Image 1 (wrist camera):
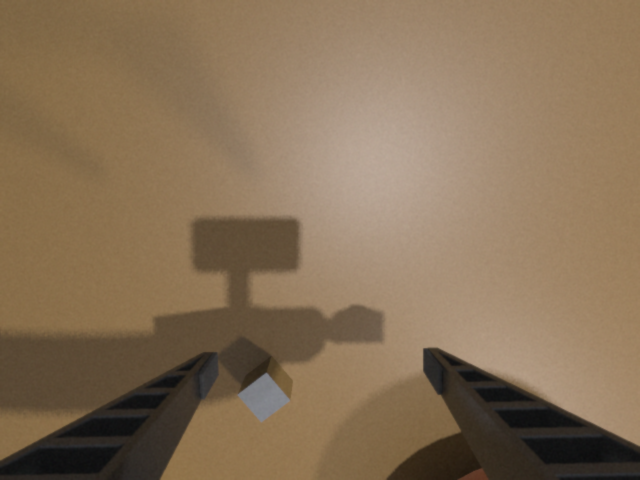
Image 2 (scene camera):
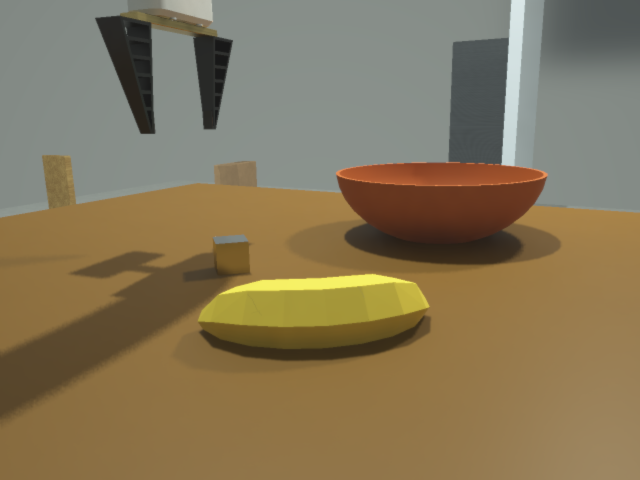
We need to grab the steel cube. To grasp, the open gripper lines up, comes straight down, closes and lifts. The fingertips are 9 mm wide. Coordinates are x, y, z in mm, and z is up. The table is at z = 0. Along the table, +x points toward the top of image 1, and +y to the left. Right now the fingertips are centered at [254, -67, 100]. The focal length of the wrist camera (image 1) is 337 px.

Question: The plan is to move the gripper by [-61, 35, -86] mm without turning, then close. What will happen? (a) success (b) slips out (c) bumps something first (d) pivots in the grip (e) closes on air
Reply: a
